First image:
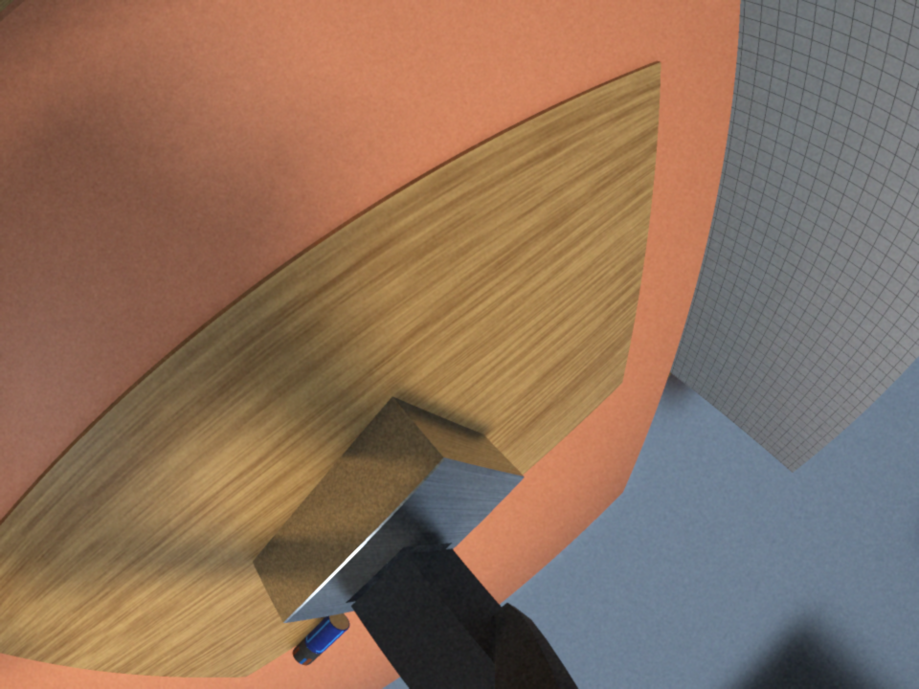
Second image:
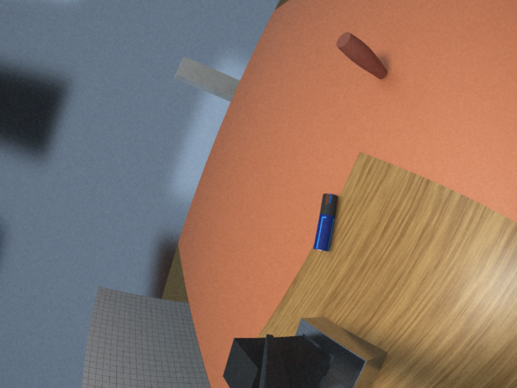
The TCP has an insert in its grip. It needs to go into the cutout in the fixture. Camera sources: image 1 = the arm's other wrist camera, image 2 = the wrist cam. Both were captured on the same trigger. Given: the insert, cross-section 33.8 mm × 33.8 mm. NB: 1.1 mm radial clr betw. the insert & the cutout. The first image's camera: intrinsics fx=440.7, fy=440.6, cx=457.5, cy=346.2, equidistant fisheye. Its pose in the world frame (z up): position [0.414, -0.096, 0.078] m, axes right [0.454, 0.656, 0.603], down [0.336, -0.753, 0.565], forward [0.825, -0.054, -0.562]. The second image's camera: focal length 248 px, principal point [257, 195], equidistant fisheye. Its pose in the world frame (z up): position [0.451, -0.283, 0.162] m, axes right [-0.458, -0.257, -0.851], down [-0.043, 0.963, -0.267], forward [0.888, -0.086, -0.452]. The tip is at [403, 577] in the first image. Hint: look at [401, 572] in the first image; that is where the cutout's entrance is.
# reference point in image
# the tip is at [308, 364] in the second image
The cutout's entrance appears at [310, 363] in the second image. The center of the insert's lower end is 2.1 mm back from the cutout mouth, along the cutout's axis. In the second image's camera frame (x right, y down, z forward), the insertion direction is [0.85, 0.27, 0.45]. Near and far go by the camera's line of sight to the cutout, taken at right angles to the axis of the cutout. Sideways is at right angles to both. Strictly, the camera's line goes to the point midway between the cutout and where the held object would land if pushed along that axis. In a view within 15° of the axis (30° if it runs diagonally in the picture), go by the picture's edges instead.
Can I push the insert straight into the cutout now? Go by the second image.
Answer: Yes. It's lined up and straight, so slide it straight in.
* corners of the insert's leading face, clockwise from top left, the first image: [350, 605], [406, 553], [452, 548], [401, 595]
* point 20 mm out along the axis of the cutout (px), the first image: [430, 612]
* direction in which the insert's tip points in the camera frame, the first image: [-0.60, -0.57, 0.56]
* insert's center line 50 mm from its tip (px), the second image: [248, 372]
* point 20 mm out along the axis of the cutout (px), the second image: [289, 367]
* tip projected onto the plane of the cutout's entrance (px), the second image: [310, 363]
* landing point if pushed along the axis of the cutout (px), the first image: [400, 573]
